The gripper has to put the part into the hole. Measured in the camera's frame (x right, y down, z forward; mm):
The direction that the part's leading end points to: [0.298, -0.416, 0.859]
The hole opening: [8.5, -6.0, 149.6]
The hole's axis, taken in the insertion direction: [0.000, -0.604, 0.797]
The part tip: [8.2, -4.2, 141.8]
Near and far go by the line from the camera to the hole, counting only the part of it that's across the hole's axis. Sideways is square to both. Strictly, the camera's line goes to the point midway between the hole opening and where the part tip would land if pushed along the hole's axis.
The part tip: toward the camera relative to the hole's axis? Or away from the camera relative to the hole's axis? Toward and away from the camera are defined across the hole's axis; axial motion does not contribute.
toward

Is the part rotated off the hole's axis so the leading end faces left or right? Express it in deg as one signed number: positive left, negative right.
-16.1

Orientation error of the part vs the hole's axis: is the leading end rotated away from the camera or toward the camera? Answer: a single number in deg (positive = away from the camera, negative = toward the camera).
13.0
